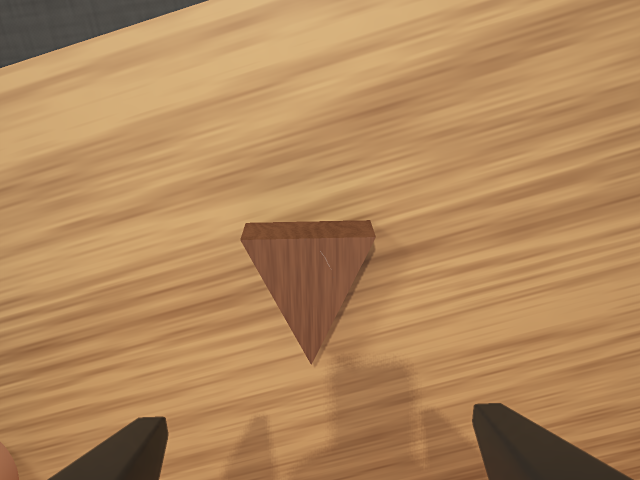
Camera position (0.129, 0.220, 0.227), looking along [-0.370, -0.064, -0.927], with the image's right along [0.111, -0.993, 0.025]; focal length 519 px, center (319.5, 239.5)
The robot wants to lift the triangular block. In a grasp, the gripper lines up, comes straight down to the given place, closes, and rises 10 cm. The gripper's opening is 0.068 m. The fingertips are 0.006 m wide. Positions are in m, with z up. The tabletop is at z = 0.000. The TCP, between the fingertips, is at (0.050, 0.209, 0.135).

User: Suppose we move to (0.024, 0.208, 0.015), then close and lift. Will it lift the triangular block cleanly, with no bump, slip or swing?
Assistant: Yes.

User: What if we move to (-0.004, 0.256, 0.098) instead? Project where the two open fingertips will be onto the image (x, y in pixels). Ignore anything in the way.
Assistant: (46, 466) and (259, 457)

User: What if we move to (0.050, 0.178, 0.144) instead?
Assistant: (306, 465) and (628, 452)

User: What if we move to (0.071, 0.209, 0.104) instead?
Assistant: (197, 278) and (455, 268)

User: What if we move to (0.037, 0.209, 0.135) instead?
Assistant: (167, 470) and (460, 458)

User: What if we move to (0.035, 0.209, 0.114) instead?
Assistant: (186, 413) and (436, 403)

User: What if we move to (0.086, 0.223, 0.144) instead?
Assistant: (77, 294) and (457, 279)
